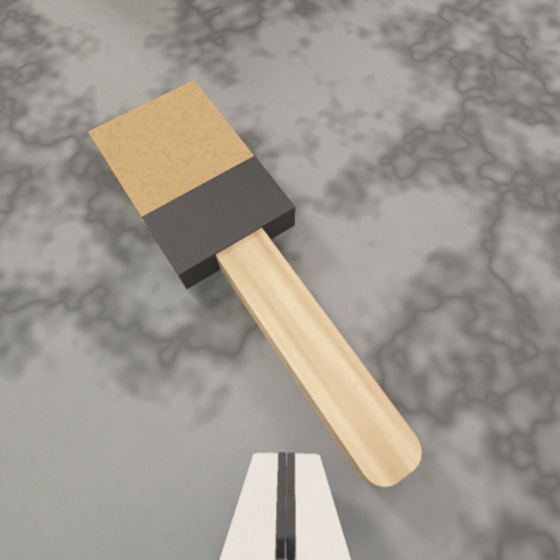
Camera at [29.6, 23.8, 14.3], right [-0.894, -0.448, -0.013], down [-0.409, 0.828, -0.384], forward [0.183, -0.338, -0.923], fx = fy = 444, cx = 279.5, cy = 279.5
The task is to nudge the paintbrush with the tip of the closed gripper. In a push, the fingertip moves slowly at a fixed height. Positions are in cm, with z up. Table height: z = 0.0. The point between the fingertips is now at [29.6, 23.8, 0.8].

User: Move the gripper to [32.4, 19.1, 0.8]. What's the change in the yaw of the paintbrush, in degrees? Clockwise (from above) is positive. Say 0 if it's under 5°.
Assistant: -15

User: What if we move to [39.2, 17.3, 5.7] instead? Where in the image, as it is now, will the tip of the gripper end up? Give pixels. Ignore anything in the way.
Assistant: [73, 58]

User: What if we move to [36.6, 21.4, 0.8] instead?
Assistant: [129, 289]
